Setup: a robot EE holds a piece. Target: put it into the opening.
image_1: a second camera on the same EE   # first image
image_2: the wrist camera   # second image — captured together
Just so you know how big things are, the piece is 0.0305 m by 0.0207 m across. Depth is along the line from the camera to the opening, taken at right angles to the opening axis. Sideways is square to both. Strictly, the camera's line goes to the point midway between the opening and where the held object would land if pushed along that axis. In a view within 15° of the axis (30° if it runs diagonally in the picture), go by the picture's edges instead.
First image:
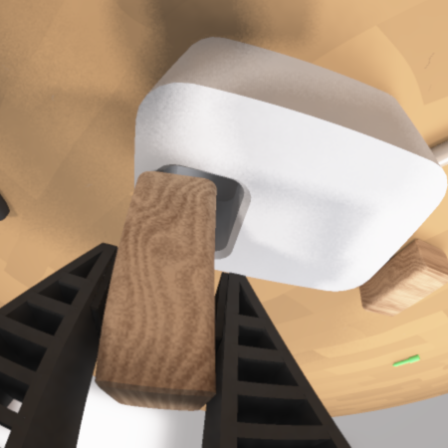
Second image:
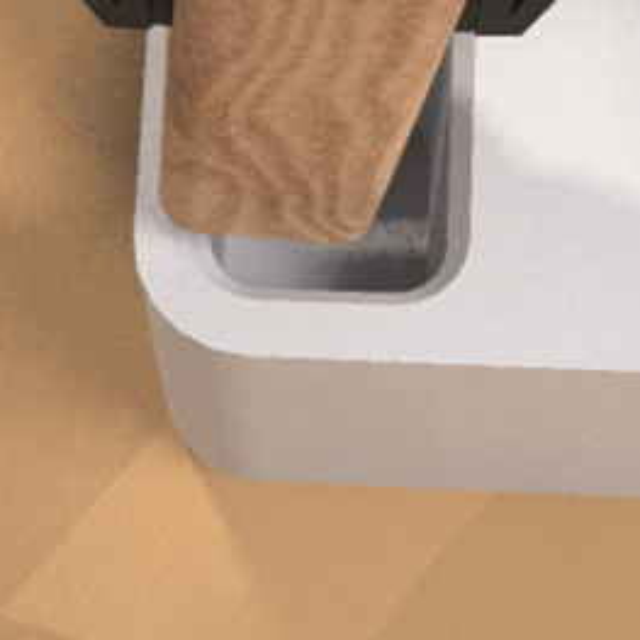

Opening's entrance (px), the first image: [195, 219]
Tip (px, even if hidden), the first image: [174, 213]
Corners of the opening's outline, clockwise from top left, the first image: [160, 166], [247, 187], [223, 258], [156, 243]
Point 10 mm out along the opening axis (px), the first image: [188, 246]
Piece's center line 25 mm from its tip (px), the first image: [164, 292]
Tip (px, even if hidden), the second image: [270, 94]
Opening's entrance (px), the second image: [333, 123]
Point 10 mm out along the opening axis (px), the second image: [337, 67]
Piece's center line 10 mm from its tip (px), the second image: [283, 37]
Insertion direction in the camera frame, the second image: [0.02, 0.18, 0.98]
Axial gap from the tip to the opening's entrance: 0.0014 m
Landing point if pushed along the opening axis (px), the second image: [270, 102]
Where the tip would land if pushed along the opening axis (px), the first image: [175, 209]
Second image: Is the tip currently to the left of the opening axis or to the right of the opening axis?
Left
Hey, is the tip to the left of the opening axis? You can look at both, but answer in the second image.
Yes
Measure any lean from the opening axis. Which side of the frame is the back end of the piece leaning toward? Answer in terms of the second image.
Right
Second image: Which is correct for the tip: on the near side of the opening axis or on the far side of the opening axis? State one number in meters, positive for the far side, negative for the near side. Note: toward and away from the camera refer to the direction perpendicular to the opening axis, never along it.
0.0021
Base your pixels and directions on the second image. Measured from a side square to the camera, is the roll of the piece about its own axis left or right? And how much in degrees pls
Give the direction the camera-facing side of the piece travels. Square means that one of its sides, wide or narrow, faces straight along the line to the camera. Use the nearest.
10° right
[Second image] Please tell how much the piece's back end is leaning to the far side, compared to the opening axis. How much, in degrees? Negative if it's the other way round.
0
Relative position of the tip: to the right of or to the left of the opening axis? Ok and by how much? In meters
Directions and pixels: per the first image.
0.0064 m left
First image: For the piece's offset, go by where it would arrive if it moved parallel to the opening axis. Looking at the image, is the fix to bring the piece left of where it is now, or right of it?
The fix is to bring it right.
